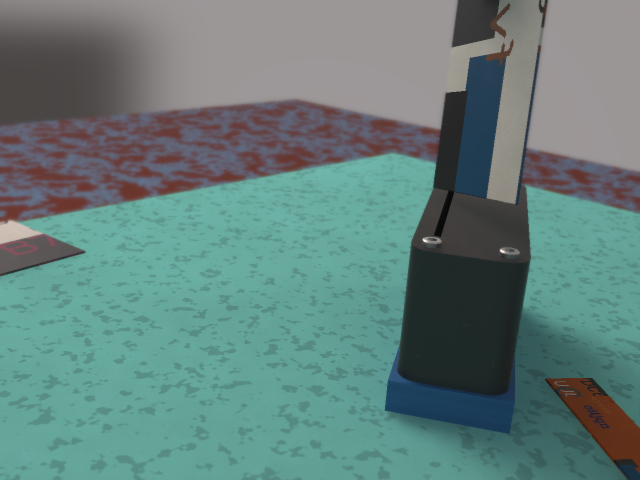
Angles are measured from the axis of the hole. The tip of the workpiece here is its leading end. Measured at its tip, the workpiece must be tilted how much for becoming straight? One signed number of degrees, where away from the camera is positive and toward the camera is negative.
+12°
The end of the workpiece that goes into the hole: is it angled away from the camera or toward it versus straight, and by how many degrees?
Toward the camera, 12°
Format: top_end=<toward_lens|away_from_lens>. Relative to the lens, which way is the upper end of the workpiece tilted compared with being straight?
top_end=away_from_lens
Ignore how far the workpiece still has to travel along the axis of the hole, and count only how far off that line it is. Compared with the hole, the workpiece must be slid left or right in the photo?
Left
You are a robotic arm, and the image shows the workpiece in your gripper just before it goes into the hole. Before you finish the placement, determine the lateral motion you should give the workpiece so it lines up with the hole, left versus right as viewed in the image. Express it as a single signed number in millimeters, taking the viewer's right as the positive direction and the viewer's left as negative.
-7 mm
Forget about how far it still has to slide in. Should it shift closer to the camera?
No
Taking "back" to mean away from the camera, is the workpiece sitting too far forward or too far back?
too far forward
